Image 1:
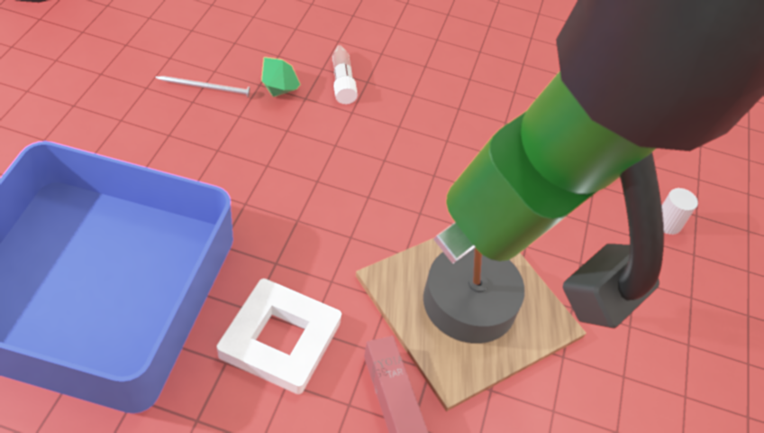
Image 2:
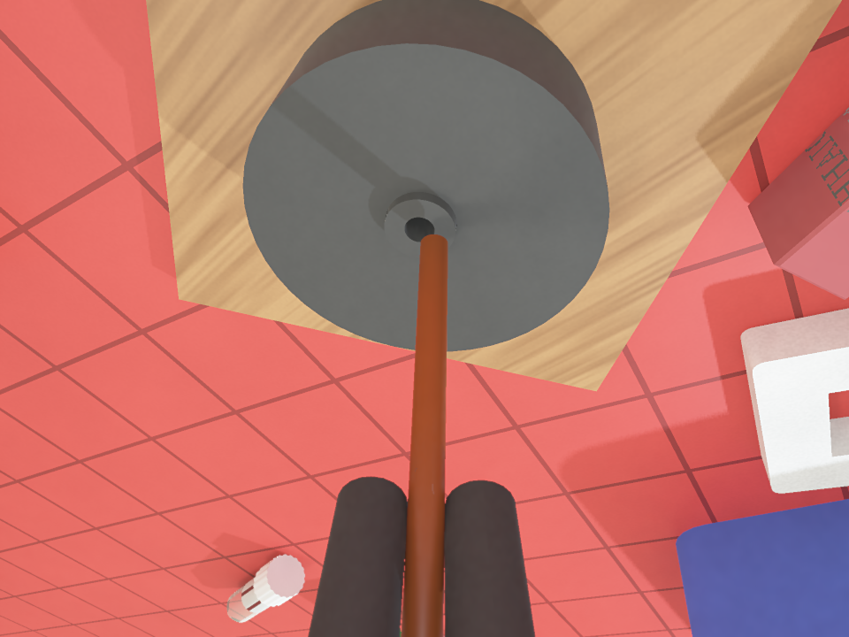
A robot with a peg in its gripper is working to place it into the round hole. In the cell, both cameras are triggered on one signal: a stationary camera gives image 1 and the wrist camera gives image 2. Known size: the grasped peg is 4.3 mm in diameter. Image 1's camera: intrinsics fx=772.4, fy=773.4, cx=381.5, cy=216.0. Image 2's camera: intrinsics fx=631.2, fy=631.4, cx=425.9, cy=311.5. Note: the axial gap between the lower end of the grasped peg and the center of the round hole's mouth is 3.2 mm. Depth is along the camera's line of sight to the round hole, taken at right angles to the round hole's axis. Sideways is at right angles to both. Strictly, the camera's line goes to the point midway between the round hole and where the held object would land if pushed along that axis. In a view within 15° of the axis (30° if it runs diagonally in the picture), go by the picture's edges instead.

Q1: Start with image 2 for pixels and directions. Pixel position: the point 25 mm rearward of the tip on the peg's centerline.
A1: [429, 382]

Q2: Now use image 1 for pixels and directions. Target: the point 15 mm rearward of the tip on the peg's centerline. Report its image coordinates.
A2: [477, 266]

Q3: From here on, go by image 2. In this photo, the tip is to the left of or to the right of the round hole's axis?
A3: Right

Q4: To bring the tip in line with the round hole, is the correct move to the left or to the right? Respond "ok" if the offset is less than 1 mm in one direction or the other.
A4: Left

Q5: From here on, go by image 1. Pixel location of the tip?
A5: [476, 281]

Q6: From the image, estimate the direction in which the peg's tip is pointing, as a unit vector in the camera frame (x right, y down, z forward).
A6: [0.06, 0.67, 0.74]

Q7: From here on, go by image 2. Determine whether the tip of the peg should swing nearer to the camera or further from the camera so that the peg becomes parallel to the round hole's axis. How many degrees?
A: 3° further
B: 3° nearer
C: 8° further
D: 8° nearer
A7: C

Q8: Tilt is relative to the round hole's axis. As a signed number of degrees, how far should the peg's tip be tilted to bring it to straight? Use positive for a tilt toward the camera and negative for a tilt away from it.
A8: -8°

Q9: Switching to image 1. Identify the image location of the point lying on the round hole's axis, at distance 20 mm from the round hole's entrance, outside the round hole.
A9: [485, 263]

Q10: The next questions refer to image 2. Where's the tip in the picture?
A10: [434, 244]

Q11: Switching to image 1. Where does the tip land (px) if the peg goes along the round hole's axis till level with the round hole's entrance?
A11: [475, 284]

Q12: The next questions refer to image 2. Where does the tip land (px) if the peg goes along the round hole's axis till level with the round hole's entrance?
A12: [436, 231]

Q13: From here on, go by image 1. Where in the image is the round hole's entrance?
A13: [478, 282]

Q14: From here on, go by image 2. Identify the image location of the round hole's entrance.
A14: [419, 229]

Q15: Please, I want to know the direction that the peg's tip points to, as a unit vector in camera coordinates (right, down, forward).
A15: [0.03, -0.79, 0.61]

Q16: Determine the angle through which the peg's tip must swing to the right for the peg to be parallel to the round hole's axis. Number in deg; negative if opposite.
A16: 6

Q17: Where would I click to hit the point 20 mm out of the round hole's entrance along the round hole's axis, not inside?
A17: [401, 316]
